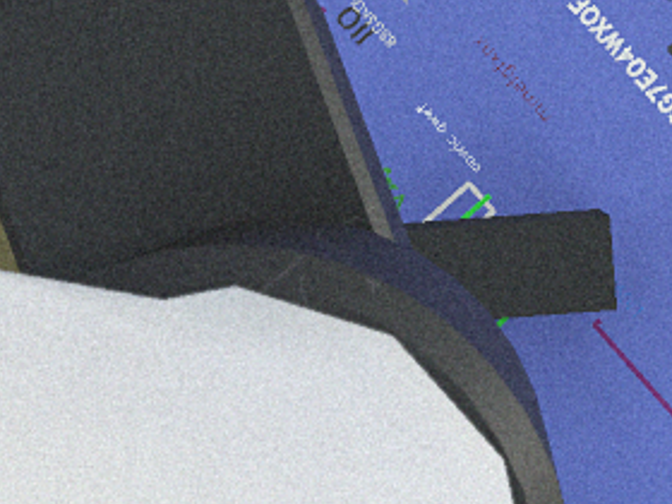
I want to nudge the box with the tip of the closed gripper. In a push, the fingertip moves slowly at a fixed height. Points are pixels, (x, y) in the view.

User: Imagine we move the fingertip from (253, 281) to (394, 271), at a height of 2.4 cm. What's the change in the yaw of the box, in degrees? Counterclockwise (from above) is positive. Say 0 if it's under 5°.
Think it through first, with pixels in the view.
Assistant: In the view, it goes mostly right.
The center of mass is at (496, 265).
The push's line passes through the center of mass.
Pushing right, through the center of mass, slides it with almost no turn.
Answer: 0
